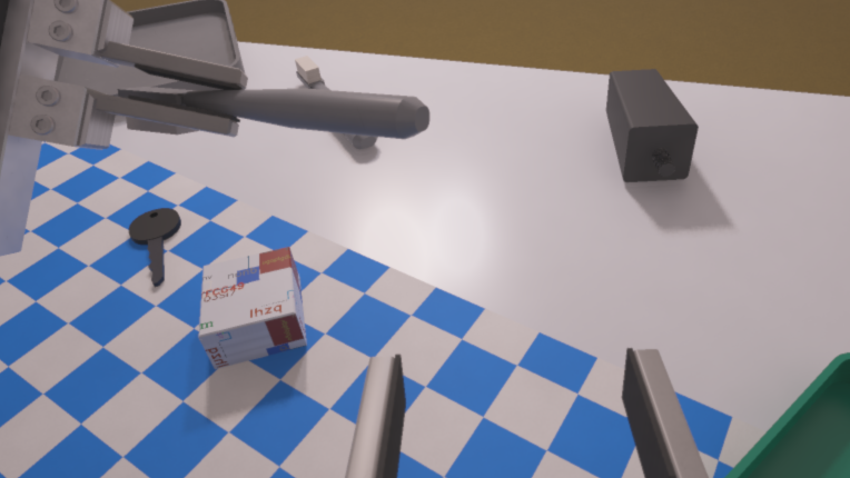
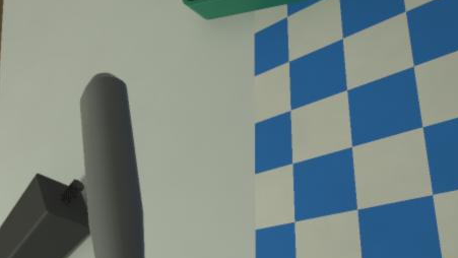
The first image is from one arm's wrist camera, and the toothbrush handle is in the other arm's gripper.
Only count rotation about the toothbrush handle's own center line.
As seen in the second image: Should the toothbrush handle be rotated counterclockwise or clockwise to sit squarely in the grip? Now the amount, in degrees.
Counterclockwise, 17°
